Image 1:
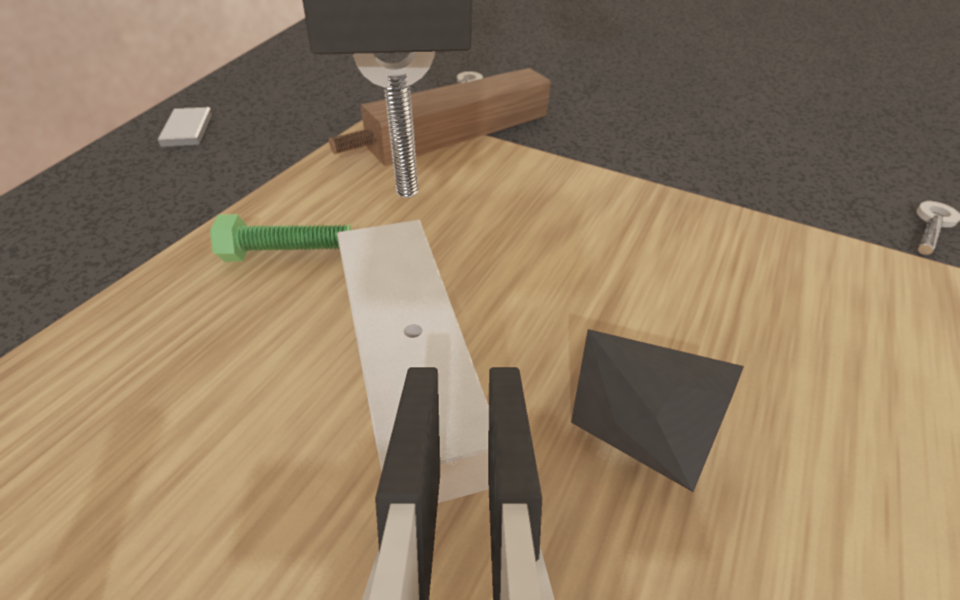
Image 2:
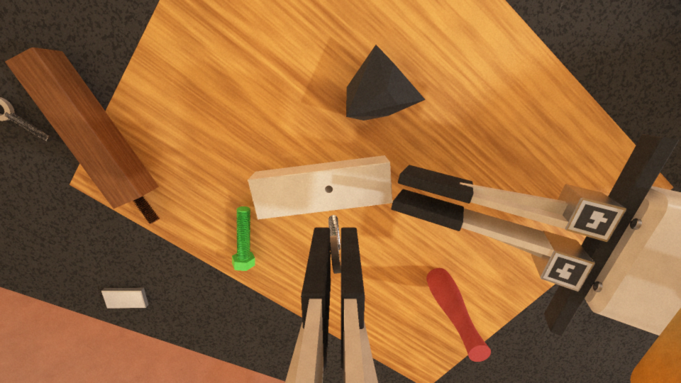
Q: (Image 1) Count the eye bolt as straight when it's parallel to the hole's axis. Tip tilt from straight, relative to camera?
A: 2° away from the camera.

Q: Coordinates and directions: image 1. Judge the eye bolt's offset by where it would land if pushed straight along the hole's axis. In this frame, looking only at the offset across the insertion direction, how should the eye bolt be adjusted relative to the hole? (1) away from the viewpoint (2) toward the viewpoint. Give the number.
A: 1

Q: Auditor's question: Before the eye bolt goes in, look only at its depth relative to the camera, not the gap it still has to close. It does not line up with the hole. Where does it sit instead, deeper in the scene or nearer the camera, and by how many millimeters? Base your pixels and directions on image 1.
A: Nearer the camera, 2.9 mm

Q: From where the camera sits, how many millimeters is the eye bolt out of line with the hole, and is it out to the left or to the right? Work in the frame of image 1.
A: 1.4 mm, to the right

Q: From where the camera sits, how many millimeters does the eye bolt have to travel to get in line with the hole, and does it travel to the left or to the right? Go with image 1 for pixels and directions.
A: 1.4 mm, to the left
